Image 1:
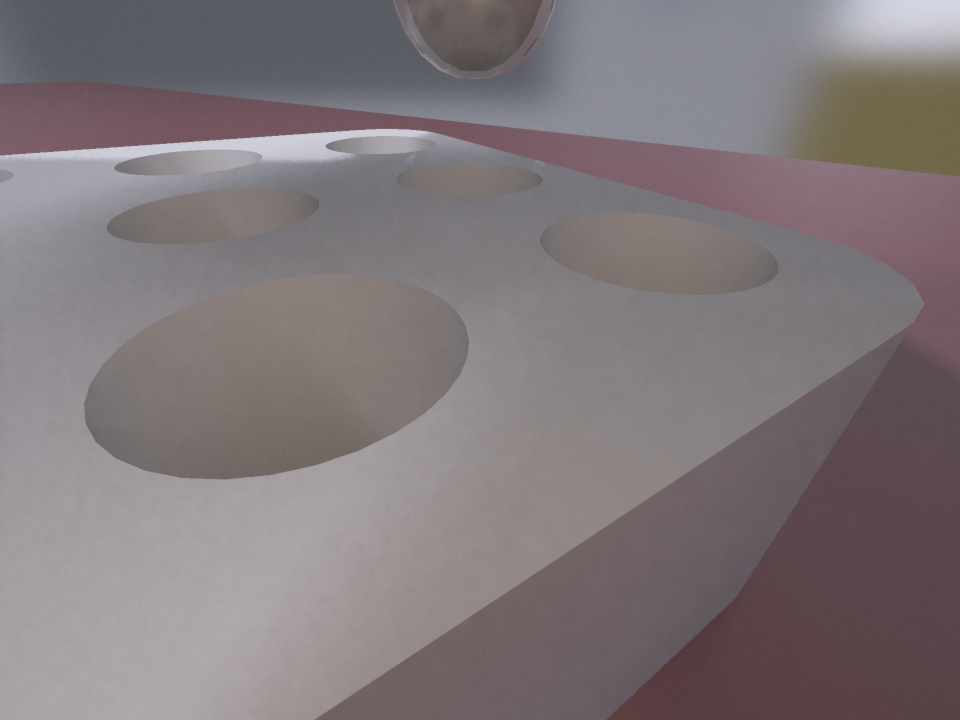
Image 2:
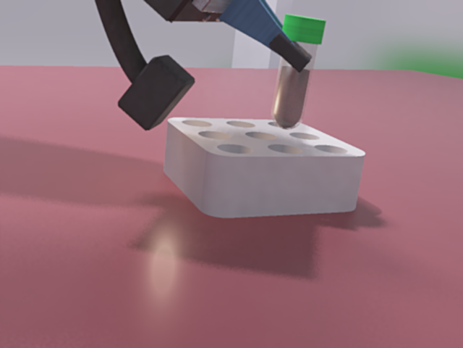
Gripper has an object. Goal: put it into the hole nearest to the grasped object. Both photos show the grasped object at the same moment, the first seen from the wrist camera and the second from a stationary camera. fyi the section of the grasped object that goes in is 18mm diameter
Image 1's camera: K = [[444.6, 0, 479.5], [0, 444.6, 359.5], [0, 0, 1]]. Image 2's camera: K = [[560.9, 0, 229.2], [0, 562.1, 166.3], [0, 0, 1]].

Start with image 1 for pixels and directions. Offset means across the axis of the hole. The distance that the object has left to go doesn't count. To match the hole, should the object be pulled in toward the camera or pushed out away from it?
Pushed out
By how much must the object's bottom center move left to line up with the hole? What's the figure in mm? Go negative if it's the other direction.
+1
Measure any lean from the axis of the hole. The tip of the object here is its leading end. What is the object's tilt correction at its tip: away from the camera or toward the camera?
The tip needs 2.7° away from the camera.
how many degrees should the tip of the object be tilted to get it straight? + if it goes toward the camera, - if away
-2.7°
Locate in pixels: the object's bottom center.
[473, 78]
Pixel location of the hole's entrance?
[469, 177]
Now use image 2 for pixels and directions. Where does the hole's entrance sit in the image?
[284, 148]
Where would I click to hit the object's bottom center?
[284, 128]
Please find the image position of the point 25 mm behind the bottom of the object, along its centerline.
[293, 83]
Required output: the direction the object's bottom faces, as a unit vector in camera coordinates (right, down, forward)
[-0.15, 0.95, 0.29]
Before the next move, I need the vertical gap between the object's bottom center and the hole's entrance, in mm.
11
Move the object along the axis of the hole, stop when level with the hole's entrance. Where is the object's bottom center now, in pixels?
[282, 148]
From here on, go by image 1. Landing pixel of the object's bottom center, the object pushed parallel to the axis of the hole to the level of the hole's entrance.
[473, 179]
